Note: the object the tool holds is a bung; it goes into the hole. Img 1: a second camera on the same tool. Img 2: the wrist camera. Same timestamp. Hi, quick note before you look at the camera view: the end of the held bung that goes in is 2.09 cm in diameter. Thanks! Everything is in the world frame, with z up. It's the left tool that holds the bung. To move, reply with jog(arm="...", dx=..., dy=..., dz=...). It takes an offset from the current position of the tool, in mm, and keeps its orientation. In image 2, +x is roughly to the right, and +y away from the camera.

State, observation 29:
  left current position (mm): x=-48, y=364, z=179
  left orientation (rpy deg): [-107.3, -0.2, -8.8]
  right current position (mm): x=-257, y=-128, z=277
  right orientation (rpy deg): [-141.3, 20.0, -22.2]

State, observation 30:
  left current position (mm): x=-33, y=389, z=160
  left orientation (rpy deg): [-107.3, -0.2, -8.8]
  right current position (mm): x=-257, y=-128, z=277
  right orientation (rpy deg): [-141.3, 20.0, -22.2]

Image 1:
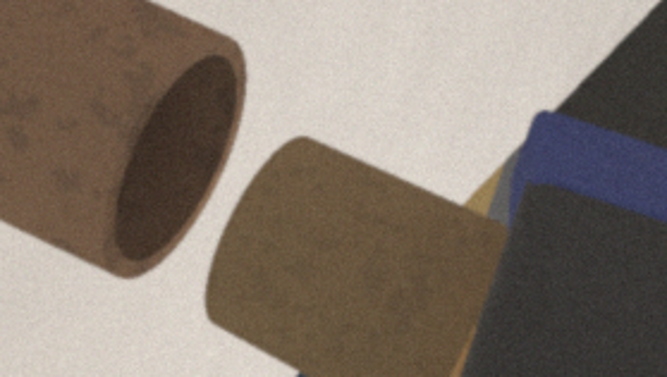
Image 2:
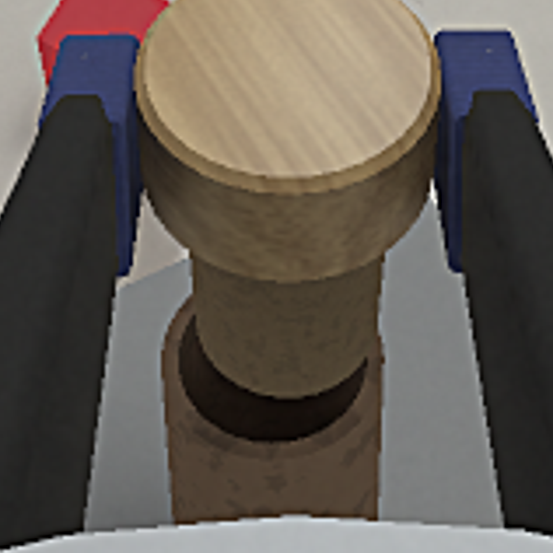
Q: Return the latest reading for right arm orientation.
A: [-141.3, 20.0, -22.2]
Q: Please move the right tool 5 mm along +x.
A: jog(arm="right", dx=5, dy=0, dz=0)
